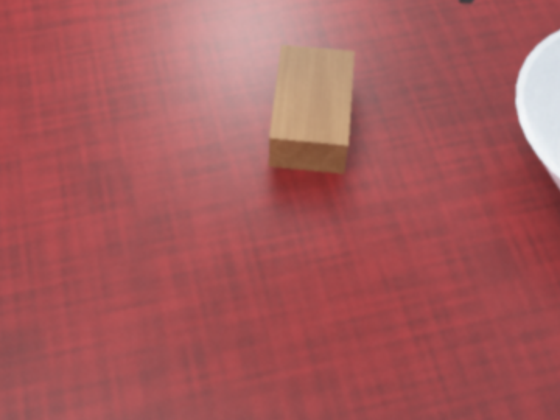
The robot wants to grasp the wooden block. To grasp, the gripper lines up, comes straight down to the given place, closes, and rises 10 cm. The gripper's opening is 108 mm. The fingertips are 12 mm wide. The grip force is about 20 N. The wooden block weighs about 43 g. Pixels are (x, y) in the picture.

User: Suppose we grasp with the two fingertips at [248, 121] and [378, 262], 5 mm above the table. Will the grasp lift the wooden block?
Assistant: No
